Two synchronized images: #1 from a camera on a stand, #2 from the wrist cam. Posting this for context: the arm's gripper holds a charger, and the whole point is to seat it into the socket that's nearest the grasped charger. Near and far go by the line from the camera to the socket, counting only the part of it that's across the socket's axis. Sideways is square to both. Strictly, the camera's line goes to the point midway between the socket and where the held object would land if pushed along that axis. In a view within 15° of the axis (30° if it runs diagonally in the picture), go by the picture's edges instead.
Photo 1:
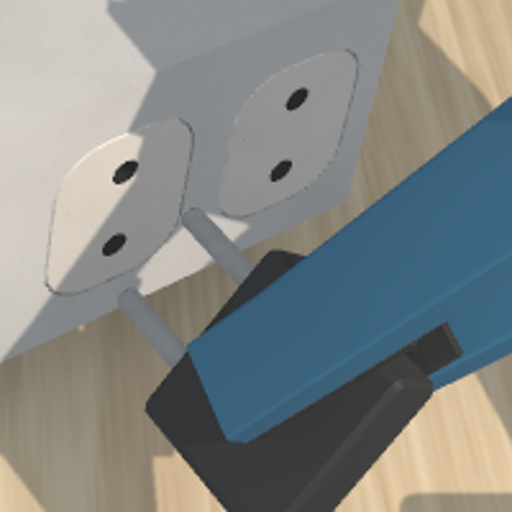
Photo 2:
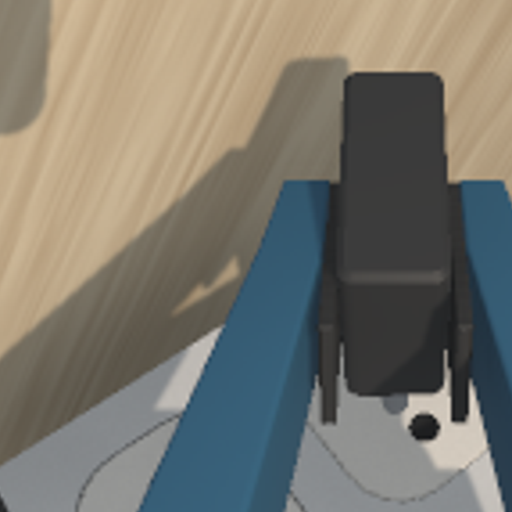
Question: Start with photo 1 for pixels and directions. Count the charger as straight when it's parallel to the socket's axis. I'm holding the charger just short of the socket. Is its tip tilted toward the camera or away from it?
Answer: Toward the camera.
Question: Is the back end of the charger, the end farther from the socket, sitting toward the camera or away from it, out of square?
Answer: Away from it
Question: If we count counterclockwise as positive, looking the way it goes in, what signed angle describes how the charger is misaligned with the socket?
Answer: -38°
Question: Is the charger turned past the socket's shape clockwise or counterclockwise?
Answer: clockwise
